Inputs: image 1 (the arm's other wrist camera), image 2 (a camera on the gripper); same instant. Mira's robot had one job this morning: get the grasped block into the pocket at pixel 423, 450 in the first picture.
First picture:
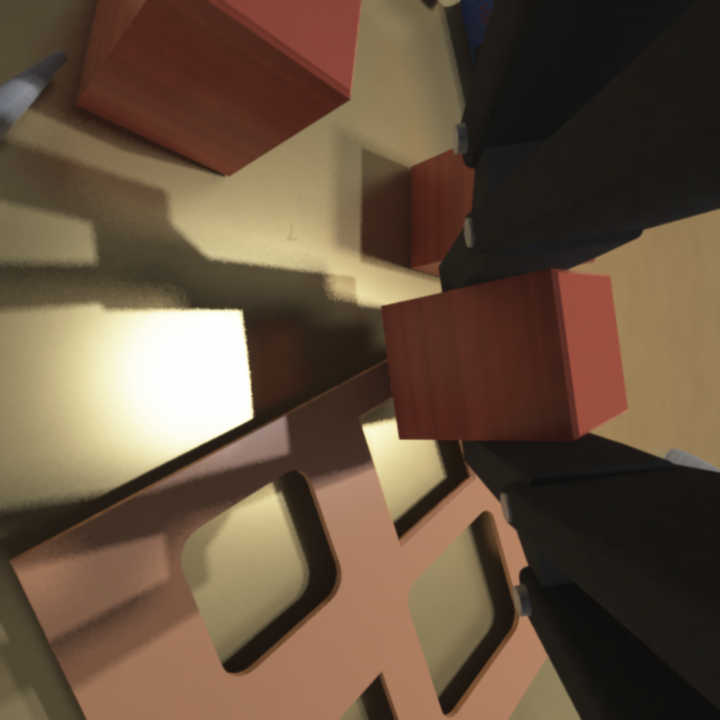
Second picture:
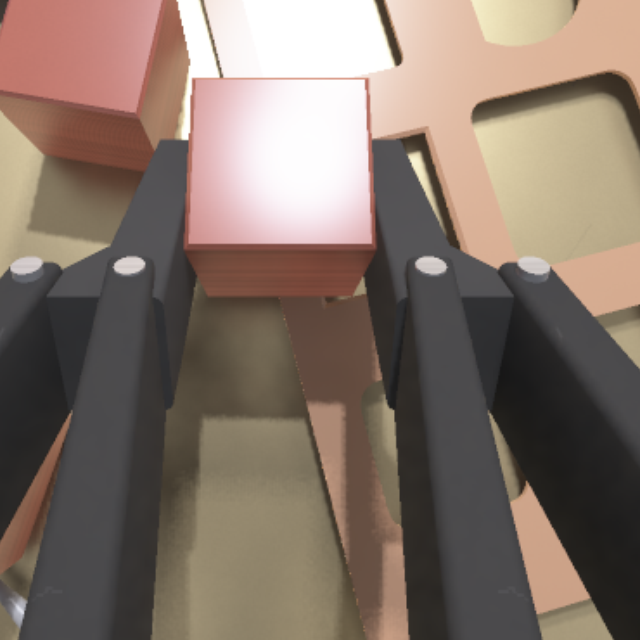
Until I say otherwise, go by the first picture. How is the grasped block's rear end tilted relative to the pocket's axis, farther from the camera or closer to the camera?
farther

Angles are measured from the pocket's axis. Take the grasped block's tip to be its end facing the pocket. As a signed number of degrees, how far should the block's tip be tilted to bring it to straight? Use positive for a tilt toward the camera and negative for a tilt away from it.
-4°

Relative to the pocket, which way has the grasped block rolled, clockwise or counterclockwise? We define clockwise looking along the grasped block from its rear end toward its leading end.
clockwise

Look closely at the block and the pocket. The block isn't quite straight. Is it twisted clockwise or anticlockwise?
clockwise

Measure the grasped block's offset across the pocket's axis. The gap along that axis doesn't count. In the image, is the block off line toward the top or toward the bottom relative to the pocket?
Toward the top

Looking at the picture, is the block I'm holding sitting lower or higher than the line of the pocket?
higher

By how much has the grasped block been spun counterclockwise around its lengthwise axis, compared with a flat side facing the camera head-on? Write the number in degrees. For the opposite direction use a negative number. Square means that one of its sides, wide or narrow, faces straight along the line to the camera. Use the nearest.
2

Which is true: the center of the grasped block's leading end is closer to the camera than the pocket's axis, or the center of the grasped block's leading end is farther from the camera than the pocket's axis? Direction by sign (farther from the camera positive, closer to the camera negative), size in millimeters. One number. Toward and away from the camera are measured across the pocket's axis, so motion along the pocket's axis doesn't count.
-10.1

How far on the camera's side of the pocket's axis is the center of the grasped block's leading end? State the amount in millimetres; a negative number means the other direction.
10.1
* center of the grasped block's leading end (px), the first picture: (426, 366)
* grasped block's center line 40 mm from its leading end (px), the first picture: (571, 350)
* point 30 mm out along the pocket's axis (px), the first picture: (513, 458)
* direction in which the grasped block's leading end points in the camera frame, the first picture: [-0.73, 0.10, 0.68]
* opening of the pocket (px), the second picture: (377, 214)
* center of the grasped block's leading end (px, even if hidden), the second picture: (280, 228)
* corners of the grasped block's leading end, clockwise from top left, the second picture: (216, 166), (344, 166), (348, 293), (212, 293)
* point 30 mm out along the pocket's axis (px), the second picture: (400, 184)
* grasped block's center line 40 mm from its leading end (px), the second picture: (280, 169)
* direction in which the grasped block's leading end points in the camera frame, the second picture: [0.00, 0.31, 0.95]
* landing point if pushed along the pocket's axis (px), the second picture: (279, 235)
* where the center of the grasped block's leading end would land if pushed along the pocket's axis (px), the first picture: (400, 367)
